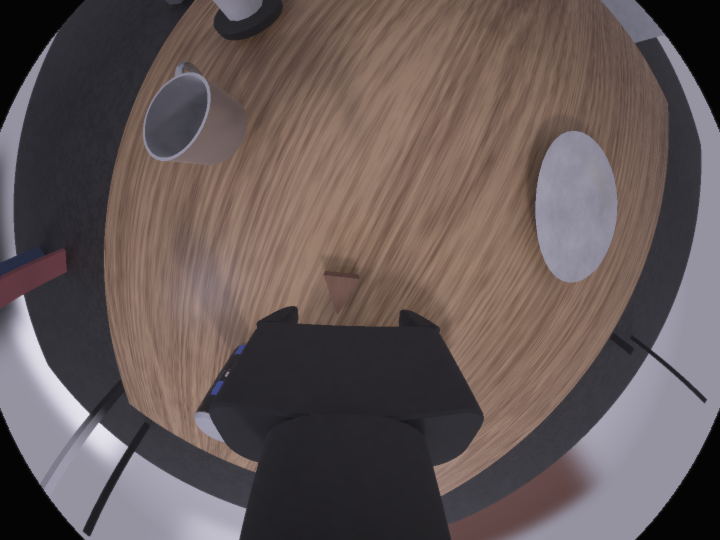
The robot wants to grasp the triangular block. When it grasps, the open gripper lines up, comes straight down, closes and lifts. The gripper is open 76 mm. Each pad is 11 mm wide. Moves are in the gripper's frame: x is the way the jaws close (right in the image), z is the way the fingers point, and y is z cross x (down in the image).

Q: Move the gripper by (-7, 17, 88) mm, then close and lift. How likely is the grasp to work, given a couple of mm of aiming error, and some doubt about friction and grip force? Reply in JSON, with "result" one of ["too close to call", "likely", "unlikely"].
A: {"result": "too close to call"}

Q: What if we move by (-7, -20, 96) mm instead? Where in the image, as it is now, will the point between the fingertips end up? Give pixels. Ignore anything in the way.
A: (344, 255)

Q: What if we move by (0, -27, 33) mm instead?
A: (350, 266)

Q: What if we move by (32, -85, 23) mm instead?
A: (395, 198)

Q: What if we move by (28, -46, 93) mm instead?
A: (377, 233)

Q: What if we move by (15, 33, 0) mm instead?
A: (366, 350)

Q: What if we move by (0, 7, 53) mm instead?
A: (349, 294)

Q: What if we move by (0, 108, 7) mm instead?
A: (346, 403)

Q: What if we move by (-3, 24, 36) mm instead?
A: (345, 319)
